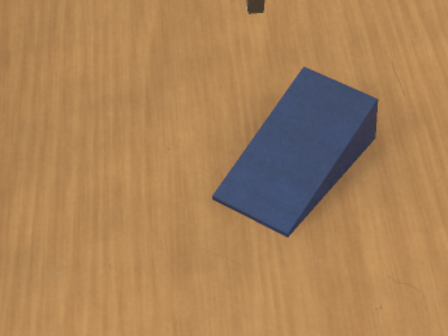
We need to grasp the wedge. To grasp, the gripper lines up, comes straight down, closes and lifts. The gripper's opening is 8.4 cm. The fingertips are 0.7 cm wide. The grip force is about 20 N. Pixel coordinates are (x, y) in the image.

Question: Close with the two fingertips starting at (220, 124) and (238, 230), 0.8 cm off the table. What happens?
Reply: It slips out as the fingers close.
